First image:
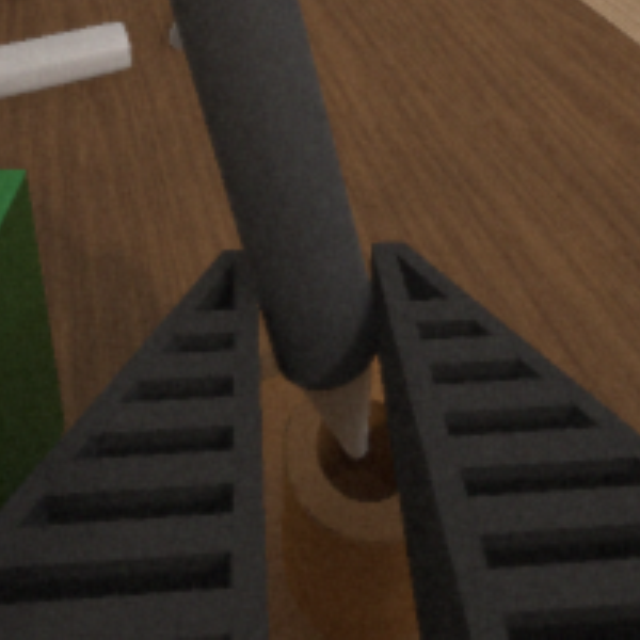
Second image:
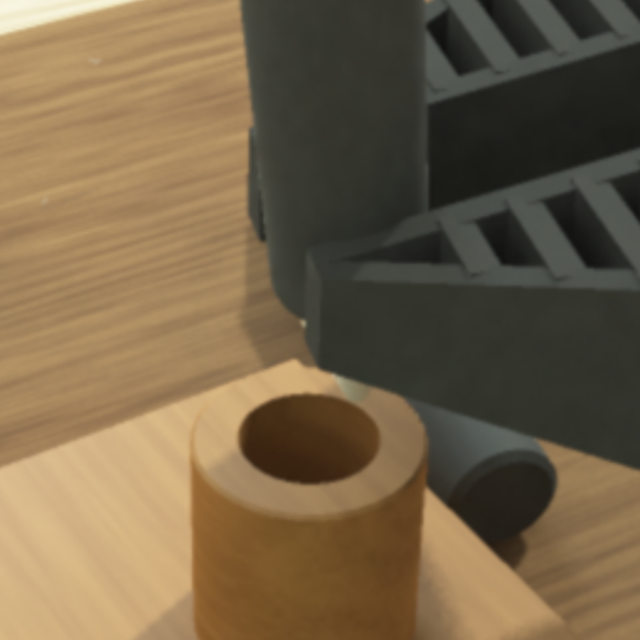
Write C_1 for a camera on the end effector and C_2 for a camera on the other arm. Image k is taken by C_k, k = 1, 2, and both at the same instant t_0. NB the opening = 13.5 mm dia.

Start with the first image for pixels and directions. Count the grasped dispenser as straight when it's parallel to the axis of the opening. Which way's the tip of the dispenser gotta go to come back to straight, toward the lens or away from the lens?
Away
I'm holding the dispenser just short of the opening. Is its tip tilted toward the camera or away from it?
Toward the camera.
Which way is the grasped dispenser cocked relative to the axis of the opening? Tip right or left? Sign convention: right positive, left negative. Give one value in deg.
15
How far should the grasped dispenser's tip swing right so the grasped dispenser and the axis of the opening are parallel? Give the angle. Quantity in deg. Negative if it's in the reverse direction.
-15
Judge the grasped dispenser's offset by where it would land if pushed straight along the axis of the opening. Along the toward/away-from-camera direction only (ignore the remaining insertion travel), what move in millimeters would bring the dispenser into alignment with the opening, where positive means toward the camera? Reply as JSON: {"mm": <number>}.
{"mm": -4.2}
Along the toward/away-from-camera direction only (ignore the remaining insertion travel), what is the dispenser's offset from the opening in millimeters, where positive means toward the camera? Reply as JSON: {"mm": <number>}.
{"mm": 4.2}
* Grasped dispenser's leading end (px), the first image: [357, 449]
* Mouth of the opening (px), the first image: [364, 446]
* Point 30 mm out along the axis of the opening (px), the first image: [375, 286]
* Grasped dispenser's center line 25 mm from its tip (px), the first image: [314, 291]
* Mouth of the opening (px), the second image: [309, 437]
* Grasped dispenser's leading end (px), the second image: [357, 392]
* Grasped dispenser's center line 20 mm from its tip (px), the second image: [348, 250]
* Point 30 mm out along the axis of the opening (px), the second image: [316, 165]
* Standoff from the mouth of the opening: 6.1 mm
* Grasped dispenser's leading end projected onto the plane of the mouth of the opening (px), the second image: [354, 443]
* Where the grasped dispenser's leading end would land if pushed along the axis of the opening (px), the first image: [355, 479]
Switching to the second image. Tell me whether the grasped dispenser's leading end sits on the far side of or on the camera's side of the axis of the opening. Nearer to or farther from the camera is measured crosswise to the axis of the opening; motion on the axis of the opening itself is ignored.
Camera's side
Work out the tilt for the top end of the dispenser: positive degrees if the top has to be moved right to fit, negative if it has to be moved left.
+4°
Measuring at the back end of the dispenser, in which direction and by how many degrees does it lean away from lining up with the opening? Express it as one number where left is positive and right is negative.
+4°
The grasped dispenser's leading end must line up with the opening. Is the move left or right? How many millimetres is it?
4.3 mm left
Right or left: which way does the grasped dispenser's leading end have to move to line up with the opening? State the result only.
Left
